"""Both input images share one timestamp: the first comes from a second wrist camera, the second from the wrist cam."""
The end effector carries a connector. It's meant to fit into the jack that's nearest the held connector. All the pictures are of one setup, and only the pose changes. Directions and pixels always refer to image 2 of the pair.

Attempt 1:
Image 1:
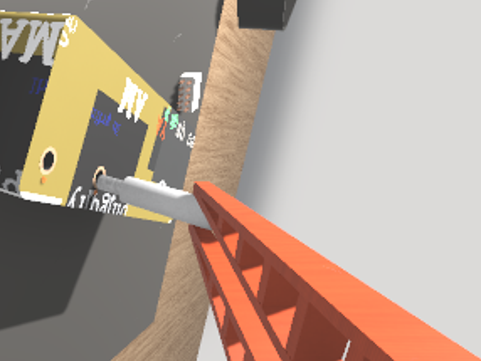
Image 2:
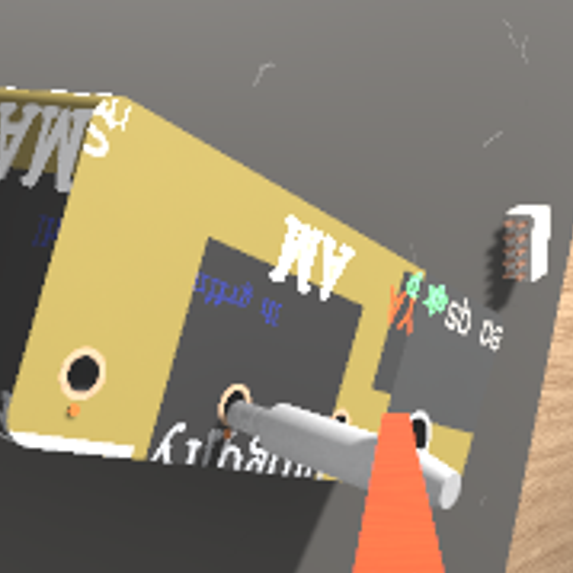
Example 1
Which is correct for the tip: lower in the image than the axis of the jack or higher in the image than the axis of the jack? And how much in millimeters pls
lower, 1.4 mm
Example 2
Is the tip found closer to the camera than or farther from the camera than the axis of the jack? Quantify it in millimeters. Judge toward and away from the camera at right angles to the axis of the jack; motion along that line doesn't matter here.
farther, 0.4 mm
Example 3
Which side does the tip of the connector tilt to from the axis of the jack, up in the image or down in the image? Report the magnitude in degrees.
up, 1.2°
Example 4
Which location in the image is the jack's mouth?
(235, 405)
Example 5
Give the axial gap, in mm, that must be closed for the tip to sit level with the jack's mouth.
0.2 mm

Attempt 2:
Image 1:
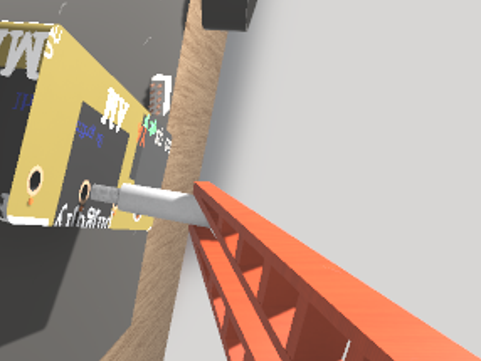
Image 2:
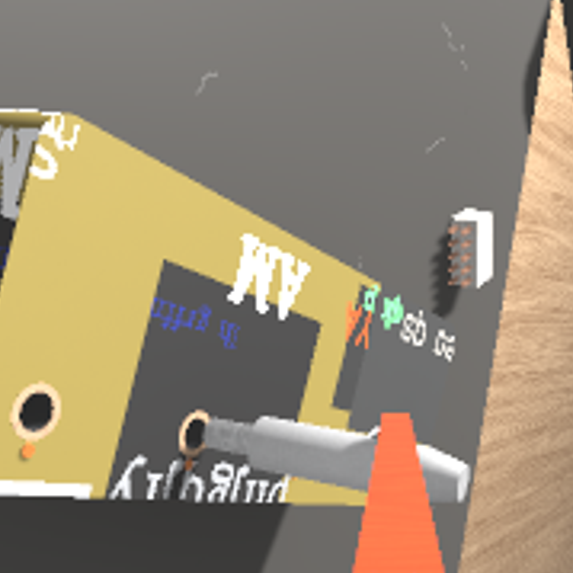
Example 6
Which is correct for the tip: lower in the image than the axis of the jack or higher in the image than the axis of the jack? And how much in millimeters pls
higher, 1.0 mm
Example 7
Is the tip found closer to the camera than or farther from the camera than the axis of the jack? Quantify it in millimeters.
farther, 1.5 mm
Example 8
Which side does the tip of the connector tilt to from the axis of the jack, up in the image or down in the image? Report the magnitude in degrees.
down, 3.8°
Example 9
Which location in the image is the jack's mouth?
(195, 433)
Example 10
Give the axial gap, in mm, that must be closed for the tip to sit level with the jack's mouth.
1.6 mm

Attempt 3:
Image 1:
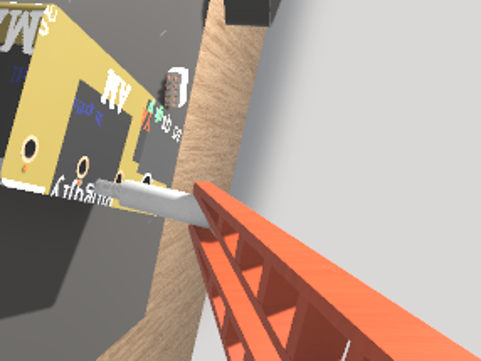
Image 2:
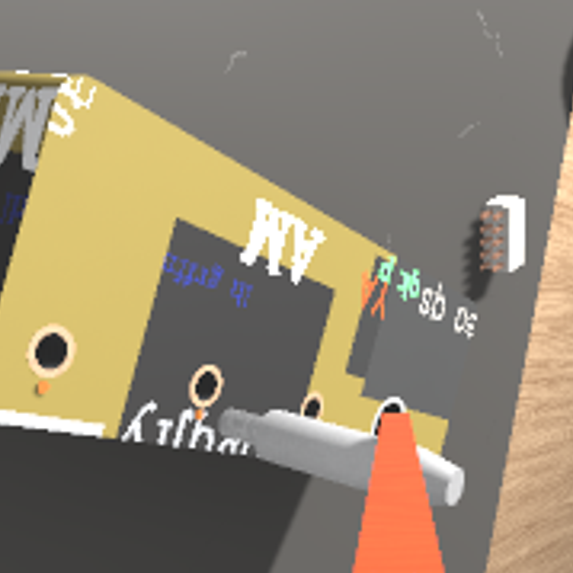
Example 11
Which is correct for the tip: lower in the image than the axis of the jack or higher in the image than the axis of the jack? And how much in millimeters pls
lower, 5.4 mm
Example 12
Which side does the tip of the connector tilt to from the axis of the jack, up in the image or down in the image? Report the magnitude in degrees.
down, 1.4°
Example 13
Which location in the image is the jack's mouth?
(206, 386)
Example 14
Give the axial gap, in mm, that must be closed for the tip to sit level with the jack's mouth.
7.0 mm

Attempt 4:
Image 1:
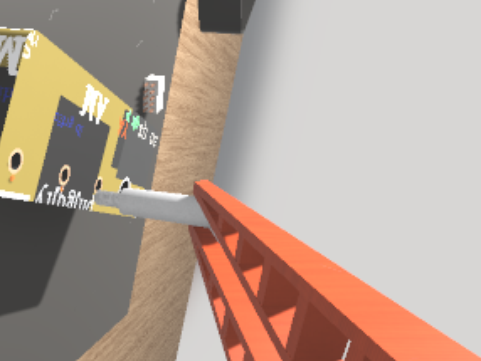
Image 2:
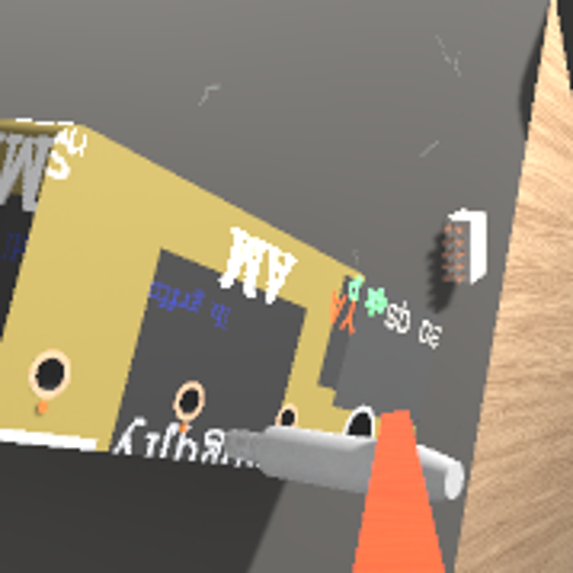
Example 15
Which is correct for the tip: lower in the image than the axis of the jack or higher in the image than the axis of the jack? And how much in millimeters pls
lower, 5.7 mm
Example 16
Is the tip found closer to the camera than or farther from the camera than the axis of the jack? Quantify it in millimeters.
closer, 6.7 mm
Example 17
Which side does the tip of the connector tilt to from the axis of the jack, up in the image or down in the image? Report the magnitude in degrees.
down, 5.7°
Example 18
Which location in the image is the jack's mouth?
(189, 401)
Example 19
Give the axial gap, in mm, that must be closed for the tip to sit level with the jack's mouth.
18.6 mm
